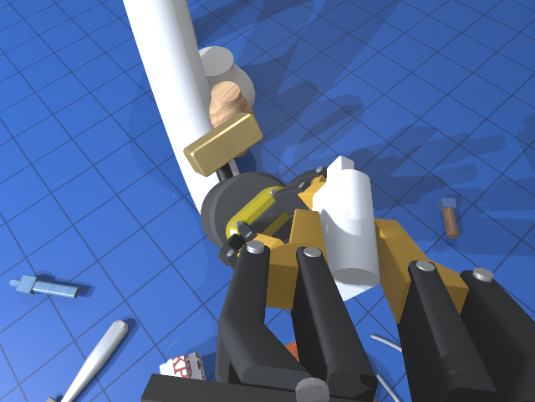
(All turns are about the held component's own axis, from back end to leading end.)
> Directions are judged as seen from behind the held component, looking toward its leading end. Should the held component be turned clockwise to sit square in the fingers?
No

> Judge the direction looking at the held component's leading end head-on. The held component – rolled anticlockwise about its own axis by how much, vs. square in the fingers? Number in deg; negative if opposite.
23
